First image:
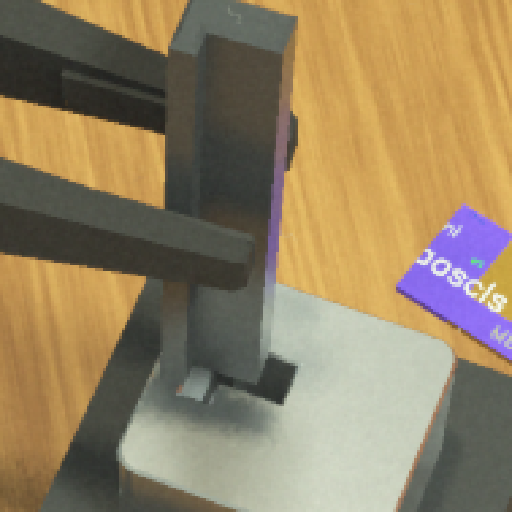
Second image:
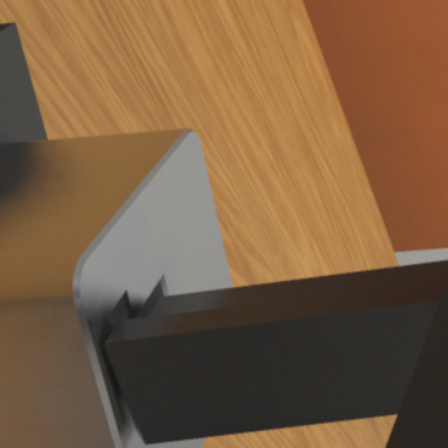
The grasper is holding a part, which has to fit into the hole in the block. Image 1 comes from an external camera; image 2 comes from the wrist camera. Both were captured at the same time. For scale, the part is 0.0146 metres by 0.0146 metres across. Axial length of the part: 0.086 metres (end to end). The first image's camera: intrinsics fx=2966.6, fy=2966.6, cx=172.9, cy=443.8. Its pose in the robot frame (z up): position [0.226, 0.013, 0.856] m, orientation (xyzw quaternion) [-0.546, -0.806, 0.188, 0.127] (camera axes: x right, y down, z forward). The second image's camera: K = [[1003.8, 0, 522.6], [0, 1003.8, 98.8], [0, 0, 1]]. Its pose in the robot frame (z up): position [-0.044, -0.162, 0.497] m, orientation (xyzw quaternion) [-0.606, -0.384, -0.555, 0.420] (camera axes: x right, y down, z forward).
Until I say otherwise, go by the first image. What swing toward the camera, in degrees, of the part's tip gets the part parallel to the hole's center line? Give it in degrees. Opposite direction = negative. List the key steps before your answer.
Tip at [219, 357]
50 mm back along its center line: [229, 174]
If it were straight, that would be at [223, 191]
The difference has a component of 17.2 px away from the camera
At about 6.06 px/mm, that's 17.2 / 6.06 = 2.8 mm
Its back end leans asin(2.8 / 50) = 3° that way, so its tip points toward the camera
Answer: -3

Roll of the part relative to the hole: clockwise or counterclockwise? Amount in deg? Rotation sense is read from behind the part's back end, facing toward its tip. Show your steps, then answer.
Across its tip, its midline runs from [180, 345] to [258, 368]
Matched to the hole, that would run from [180, 343] to [257, 370]
So it's rolled about 3° counterclockwise
Answer: counterclockwise, 3°

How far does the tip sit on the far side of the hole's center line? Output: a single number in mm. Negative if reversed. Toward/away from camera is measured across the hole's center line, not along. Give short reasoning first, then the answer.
The first image: tip at [219, 357], hole at [243, 367]
The second image: tip at [141, 355], hole at [148, 335]
Let g be the gap along the axis, d the offset away from the first image's camera, and s the offset to the right in the first image
s ≈ -3.9 mm
In the first image it looks 1.5 mm out along the axis: 0.47 g + 0.89 d + 0.01 s = 1.5
In the second image it looks -0.9 mm out along the axis: 0.92 g - 0.3 d + 0.24 s = -0.9
Solving: g = 0.5 mm, d = 1.5 mm
Answer: 1.5

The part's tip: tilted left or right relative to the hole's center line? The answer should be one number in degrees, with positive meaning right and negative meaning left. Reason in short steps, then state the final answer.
Tip at [219, 357]
50 mm back along its center line: [229, 174]
If it were straight, that would be at [223, 191]
The difference has a component of 5.0 px right
At about 7.06 px/mm, that's 5.0 / 7.06 = 0.7 mm
Its back end leans asin(0.7 / 50) = 1° that way, so its tip points left
Answer: -1

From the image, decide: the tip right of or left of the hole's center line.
left

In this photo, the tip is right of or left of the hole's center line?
left
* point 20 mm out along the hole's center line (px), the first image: [246, 305]
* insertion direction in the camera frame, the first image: [0.00, 0.44, 0.90]
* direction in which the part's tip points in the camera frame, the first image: [-0.02, 0.49, 0.87]
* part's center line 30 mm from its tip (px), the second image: [387, 324]
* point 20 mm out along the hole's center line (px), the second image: [309, 323]
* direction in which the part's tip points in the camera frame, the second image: [-0.99, 0.14, 0.06]
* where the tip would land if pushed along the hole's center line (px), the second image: [136, 355]
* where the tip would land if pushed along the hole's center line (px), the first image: [219, 358]
